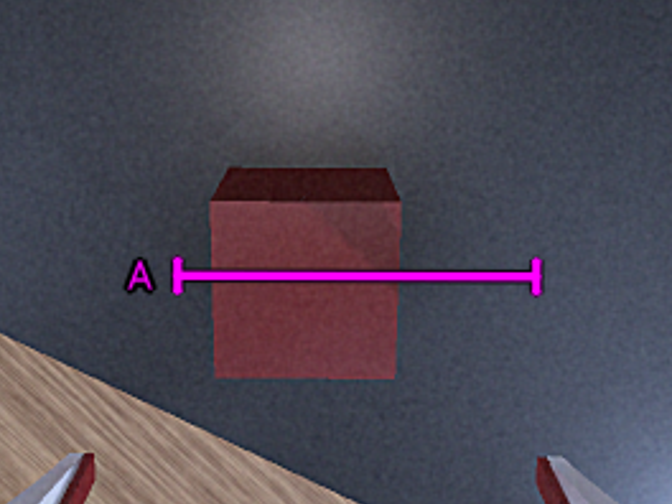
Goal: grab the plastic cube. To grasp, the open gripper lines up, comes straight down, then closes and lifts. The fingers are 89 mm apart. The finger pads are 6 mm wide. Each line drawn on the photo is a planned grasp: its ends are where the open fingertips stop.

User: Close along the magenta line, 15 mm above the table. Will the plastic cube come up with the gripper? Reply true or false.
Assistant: true
